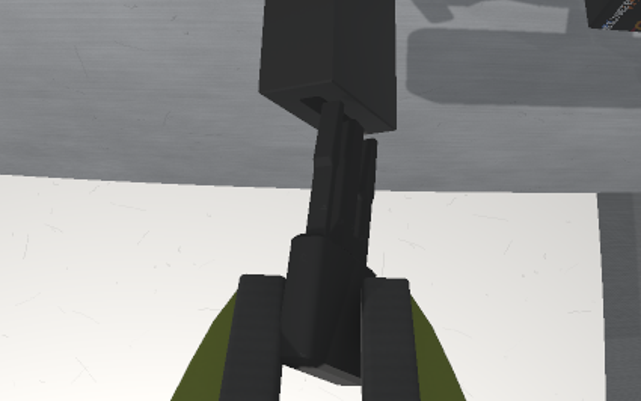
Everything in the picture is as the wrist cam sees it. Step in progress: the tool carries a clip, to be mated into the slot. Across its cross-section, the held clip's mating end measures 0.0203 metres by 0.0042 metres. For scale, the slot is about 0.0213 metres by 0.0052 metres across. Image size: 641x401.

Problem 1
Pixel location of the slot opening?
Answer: (331, 113)
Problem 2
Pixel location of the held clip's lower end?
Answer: (351, 123)
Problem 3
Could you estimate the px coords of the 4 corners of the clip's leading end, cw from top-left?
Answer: (321, 103), (340, 99), (378, 142), (360, 144)
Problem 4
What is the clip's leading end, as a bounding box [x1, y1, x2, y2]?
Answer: [321, 99, 378, 144]
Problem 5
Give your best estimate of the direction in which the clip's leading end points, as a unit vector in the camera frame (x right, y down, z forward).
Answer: [0.10, -0.85, 0.51]
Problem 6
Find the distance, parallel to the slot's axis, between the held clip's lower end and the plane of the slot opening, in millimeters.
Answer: 4.4 mm
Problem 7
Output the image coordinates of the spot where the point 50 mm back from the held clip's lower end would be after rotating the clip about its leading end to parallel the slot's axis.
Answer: (346, 368)
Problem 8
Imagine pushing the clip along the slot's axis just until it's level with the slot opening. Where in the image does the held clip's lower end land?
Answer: (351, 103)
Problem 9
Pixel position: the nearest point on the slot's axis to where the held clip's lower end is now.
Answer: (331, 132)
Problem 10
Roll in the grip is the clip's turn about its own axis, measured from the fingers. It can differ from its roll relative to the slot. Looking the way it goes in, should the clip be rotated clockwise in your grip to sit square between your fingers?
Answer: Yes
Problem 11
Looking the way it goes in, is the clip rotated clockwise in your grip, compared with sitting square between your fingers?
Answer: No
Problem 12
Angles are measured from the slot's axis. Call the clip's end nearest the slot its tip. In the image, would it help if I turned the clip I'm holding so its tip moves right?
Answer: No
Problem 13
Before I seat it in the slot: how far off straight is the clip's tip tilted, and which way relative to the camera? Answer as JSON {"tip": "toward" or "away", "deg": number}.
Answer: {"tip": "away", "deg": 9.9}
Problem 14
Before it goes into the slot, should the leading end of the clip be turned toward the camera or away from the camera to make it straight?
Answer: toward
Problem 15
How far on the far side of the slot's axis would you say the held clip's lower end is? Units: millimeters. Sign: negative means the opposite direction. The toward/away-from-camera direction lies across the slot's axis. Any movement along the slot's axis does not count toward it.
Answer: -6.4
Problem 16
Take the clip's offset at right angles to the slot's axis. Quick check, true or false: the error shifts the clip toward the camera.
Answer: True
